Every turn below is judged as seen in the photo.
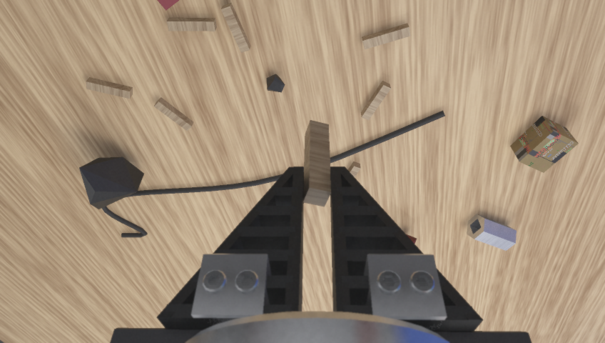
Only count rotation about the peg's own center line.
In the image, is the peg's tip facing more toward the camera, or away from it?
Away

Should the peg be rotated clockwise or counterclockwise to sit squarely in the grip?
Counterclockwise

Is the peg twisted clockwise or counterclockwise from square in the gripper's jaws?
Clockwise
